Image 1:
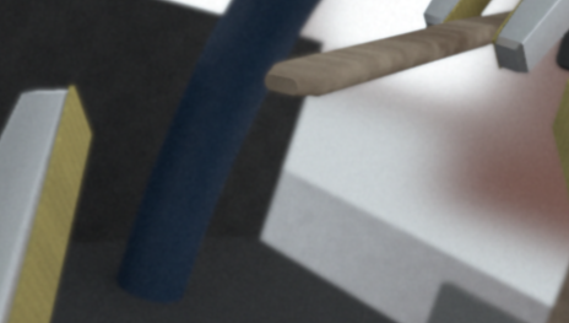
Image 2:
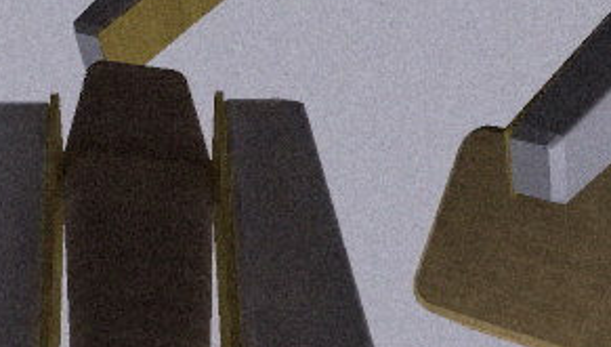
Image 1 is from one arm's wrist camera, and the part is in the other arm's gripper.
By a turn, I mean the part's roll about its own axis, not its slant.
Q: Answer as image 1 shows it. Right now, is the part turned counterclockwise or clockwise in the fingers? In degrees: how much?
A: 9° counterclockwise
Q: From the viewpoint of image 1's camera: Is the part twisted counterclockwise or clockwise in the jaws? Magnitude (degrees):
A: 9° counterclockwise
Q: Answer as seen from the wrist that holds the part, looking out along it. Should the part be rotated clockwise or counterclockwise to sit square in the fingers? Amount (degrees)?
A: 9° counterclockwise
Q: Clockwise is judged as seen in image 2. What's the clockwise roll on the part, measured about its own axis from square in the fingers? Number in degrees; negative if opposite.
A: +9
